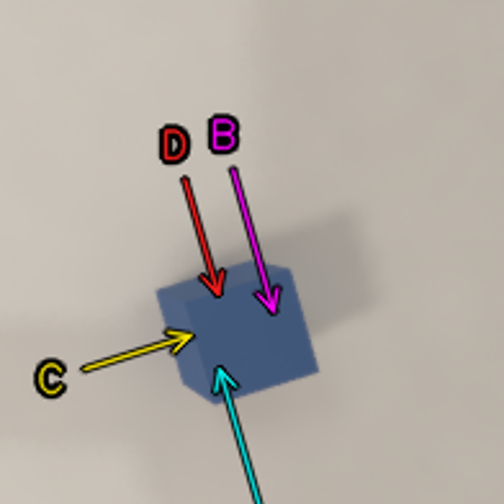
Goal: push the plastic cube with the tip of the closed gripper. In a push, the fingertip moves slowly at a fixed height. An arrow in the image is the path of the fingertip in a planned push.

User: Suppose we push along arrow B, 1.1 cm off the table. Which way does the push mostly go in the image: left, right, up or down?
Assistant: down

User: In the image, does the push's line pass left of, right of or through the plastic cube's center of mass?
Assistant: Right of it

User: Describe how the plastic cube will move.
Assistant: It slides, and turns clockwise by about 30° (seen from above).
